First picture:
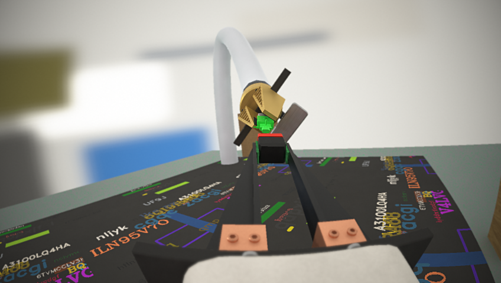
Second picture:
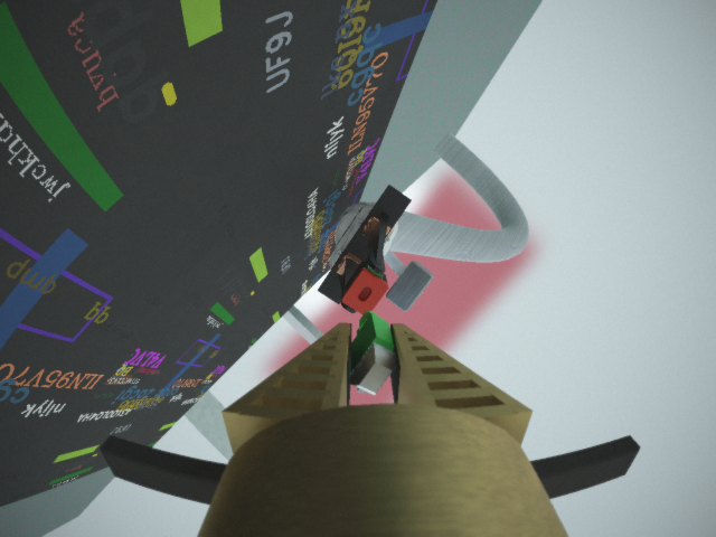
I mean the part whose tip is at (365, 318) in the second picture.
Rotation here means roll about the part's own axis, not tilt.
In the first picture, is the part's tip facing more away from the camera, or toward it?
Toward
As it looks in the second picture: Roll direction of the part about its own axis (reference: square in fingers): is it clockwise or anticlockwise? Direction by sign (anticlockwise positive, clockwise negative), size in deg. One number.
-30
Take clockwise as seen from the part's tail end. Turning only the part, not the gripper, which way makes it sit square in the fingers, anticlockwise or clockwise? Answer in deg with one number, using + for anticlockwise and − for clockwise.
30
